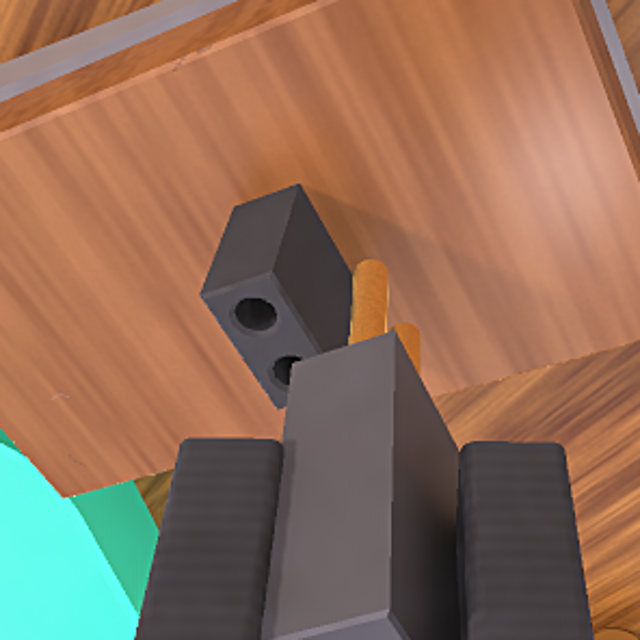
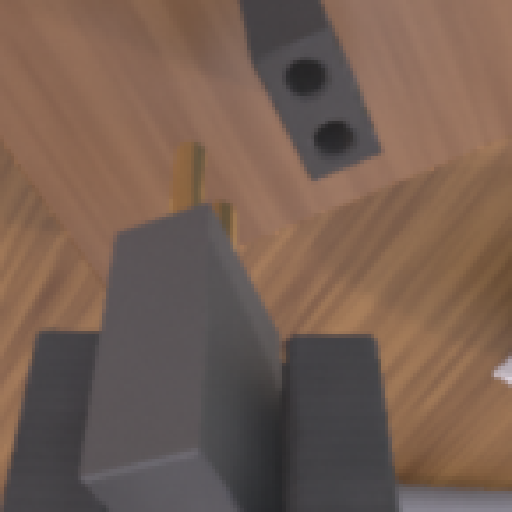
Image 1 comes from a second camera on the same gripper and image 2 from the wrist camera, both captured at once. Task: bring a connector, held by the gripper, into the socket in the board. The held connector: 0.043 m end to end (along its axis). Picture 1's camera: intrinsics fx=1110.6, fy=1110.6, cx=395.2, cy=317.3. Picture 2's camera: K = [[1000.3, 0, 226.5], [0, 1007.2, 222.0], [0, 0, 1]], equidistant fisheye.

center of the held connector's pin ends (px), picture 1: (388, 305)
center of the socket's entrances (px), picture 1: (274, 346)
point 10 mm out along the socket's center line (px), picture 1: (254, 413)
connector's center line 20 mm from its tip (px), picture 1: (383, 454)
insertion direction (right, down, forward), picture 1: [0.10, -0.62, 0.78]
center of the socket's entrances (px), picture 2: (320, 110)
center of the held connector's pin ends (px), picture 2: (206, 184)
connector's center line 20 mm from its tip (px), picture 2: (199, 317)
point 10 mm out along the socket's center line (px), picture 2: (336, 165)
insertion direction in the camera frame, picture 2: [-0.07, -0.60, 0.79]
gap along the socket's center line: 1.6 mm
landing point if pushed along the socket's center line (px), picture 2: (205, 175)
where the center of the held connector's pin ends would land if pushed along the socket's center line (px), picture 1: (389, 295)
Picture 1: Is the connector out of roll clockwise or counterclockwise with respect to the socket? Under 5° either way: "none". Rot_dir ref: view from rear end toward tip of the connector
none
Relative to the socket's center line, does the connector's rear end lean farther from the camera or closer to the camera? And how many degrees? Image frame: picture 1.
1° closer
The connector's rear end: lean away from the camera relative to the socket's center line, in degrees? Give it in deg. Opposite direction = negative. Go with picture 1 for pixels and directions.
-1
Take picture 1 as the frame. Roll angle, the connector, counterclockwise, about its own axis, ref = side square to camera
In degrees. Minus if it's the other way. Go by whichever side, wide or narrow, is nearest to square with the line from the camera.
24
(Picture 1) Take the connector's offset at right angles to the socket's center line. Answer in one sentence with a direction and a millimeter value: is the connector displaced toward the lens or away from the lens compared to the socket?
It is displaced 9.7 mm toward the lens.
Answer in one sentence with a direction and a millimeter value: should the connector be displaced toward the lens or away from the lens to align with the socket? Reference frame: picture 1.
It should be displaced 9.7 mm away from the lens.
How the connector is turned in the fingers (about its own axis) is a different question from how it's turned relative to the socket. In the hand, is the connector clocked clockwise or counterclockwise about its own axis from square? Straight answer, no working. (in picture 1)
counterclockwise
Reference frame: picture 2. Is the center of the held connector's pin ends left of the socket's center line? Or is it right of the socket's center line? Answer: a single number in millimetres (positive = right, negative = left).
-12.9
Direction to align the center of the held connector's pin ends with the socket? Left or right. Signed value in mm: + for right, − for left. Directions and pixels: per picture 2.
12.9
